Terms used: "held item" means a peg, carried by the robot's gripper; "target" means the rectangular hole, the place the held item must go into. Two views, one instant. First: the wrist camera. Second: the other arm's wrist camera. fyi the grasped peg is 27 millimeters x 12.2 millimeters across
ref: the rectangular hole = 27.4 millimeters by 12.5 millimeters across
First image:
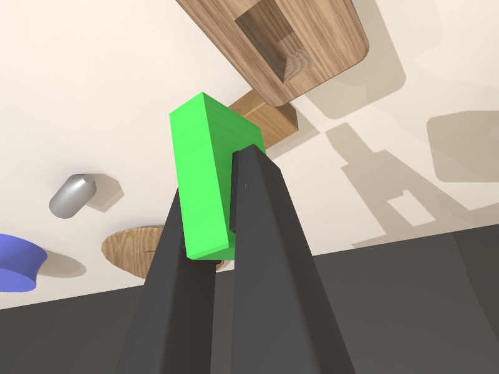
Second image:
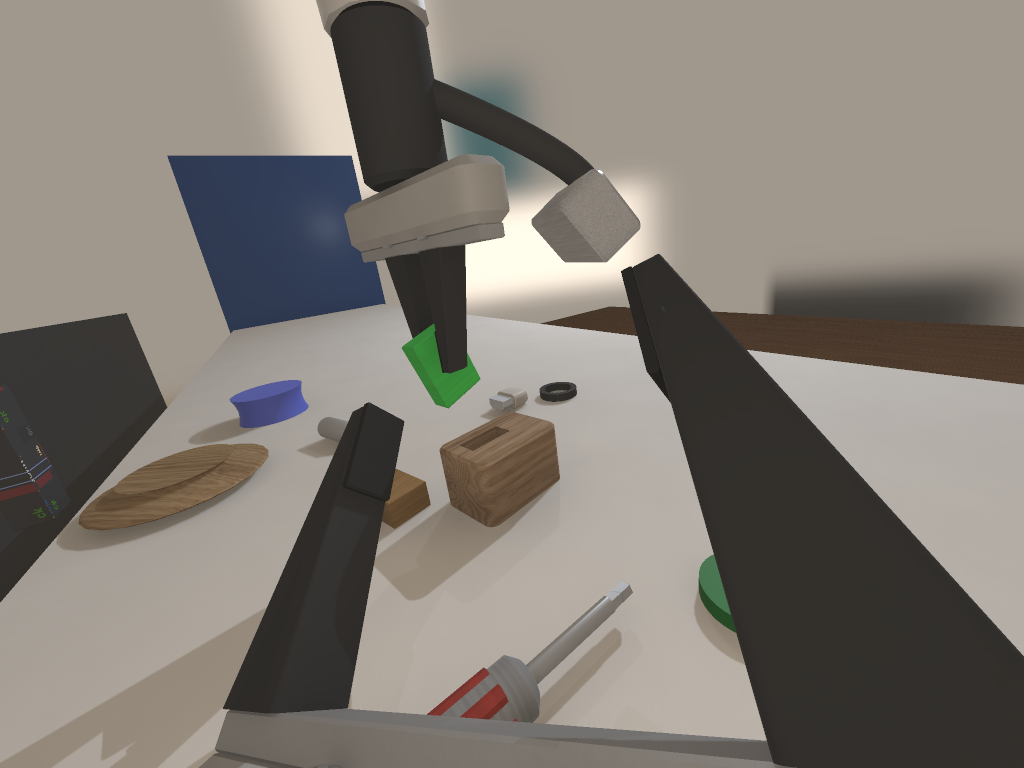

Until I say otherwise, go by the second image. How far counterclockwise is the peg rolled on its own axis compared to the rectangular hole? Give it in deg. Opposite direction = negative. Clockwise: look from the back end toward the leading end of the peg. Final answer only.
0
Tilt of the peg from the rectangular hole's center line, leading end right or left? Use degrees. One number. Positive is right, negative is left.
16
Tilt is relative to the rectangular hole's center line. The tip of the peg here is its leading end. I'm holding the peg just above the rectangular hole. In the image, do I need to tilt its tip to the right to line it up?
No
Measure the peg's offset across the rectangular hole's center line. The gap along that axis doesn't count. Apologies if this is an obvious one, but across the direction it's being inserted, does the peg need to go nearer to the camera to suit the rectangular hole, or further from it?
nearer
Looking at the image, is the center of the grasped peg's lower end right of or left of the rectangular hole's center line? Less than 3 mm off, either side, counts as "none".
left
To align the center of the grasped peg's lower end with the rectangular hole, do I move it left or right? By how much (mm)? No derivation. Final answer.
10 mm right
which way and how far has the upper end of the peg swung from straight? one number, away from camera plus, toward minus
-11°
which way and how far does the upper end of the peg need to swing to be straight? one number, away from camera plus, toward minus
+11°
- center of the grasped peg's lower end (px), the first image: (218, 119)
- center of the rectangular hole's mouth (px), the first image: (277, 44)
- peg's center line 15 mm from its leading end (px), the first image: (226, 164)
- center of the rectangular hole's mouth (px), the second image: (485, 437)
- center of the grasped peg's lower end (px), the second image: (458, 392)
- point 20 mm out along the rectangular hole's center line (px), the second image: (479, 404)
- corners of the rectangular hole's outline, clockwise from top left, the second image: (458, 445), (495, 426), (510, 430), (473, 451)
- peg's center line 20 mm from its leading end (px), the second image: (443, 364)
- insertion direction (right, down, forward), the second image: [0.13, 0.94, 0.30]
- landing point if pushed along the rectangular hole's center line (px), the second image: (465, 428)
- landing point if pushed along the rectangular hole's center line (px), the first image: (221, 73)
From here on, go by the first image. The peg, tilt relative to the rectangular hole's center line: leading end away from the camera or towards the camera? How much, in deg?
16 degrees towards
